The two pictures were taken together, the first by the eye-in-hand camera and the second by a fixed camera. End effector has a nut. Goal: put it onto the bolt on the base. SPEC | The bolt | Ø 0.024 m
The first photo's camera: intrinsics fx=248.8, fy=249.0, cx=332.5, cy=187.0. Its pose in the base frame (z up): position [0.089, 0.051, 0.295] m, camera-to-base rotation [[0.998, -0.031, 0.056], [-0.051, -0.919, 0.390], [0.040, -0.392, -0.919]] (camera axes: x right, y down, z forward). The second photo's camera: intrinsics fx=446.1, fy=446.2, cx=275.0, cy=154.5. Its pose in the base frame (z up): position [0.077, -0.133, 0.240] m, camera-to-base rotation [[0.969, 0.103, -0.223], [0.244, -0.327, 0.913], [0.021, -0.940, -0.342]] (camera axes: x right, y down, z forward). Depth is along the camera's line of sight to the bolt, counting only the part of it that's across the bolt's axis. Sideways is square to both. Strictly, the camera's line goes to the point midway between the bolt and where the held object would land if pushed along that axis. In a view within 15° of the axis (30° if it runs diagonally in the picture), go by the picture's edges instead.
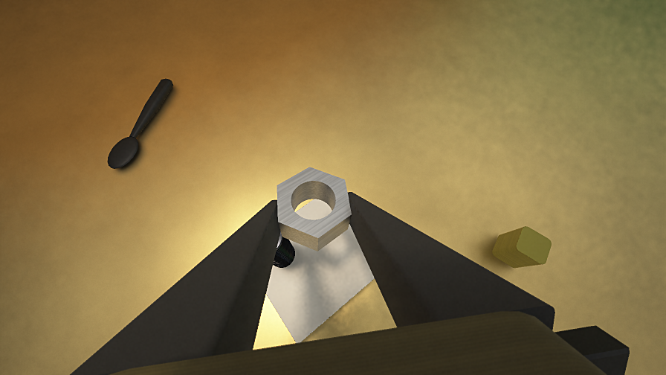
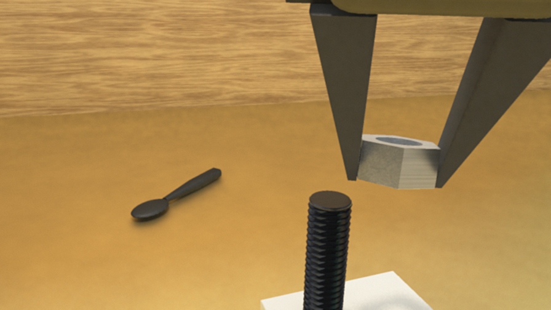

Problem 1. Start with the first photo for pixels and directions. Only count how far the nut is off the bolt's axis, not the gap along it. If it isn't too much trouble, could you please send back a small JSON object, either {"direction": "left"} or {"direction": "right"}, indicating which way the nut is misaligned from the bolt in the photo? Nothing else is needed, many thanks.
{"direction": "right"}

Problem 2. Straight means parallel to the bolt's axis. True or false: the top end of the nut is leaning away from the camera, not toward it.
True

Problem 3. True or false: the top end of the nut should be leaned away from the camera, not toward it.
False

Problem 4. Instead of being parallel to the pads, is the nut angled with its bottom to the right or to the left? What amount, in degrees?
3 degrees left
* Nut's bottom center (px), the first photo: (313, 216)
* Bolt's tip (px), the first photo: (264, 236)
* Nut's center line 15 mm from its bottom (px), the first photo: (313, 204)
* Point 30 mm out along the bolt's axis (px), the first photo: (252, 224)
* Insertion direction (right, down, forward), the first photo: [-0.04, 0.39, 0.92]
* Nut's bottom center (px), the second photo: (393, 178)
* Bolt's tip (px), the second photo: (330, 198)
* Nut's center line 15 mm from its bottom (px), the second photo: (397, 151)
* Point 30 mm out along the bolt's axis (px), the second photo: (334, 146)
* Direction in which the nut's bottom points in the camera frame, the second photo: [-0.10, 0.98, 0.19]
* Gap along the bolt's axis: 12 mm
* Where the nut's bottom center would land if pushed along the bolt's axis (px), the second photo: (390, 199)
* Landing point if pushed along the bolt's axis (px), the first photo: (314, 221)

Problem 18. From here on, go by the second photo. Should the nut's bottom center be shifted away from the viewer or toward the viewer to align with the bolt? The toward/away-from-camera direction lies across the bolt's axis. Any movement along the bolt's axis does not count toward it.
Toward

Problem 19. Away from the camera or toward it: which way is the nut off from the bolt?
away
